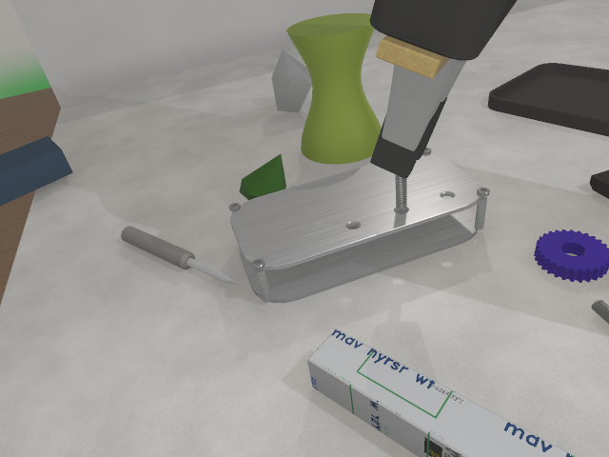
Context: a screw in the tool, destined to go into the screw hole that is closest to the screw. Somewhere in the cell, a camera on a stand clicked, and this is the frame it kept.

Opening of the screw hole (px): (401, 209)
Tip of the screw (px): (401, 207)
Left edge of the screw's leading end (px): (396, 207)
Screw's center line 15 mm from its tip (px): (401, 183)
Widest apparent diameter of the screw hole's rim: 12 px
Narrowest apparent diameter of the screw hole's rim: 7 px
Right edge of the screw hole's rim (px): (407, 209)
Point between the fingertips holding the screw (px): (397, 157)
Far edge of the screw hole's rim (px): (401, 206)
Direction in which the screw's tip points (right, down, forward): [0.14, 0.80, 0.58]
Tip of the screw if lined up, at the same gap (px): (401, 206)
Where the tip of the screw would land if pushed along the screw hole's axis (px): (401, 209)
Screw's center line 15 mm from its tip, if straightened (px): (401, 183)
